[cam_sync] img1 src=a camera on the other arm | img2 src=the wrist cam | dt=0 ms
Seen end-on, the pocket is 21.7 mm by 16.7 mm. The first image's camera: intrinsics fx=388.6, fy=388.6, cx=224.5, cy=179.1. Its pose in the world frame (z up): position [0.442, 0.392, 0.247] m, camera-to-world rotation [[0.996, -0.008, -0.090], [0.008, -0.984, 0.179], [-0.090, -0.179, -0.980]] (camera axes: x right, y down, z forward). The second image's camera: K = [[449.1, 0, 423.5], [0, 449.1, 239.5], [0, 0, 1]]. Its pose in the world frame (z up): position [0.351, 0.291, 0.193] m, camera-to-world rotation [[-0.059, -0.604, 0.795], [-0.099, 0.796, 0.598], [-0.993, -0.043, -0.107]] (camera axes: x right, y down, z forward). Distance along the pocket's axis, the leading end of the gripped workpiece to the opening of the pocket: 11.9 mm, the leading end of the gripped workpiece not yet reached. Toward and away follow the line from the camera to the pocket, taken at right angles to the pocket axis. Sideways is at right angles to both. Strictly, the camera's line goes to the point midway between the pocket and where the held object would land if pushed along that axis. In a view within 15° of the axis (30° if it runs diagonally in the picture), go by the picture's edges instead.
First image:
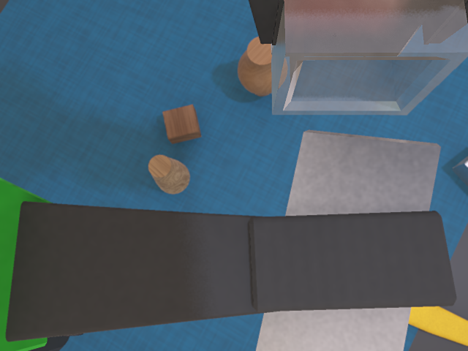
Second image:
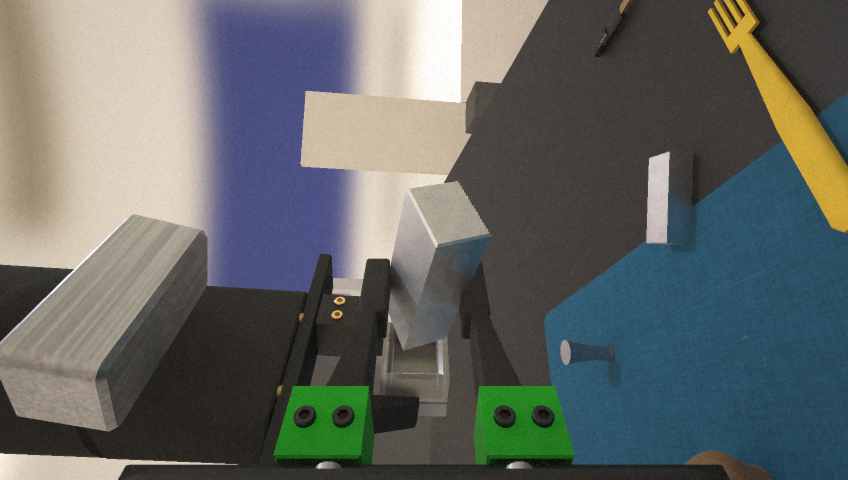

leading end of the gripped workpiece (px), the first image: (372, 147)
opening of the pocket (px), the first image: (355, 88)
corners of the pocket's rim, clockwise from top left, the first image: (304, 65), (437, 64), (396, 107), (291, 107)
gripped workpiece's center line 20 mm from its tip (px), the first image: (350, 259)
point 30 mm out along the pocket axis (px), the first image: (367, 252)
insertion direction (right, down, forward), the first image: [0.01, -0.97, 0.25]
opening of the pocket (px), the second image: (415, 345)
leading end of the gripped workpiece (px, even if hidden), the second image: (413, 319)
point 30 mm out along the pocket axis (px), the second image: (417, 286)
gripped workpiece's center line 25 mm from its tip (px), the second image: (426, 279)
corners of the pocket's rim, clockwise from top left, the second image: (394, 323), (437, 324), (438, 370), (391, 369)
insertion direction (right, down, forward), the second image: [-0.03, 0.80, 0.60]
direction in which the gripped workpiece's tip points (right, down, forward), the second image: [-0.18, 0.63, 0.75]
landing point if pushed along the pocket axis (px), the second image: (413, 341)
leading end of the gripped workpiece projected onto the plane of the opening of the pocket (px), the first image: (367, 86)
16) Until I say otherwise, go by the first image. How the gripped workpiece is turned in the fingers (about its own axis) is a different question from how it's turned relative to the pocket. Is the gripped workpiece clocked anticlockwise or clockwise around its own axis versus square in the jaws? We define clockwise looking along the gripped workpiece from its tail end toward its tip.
anticlockwise
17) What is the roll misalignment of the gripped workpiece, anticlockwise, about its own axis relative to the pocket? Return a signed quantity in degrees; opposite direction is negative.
24
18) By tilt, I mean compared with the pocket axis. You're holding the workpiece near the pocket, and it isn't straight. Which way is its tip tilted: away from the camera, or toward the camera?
toward
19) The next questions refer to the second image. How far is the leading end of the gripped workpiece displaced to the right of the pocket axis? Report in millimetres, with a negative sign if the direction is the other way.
-1.0
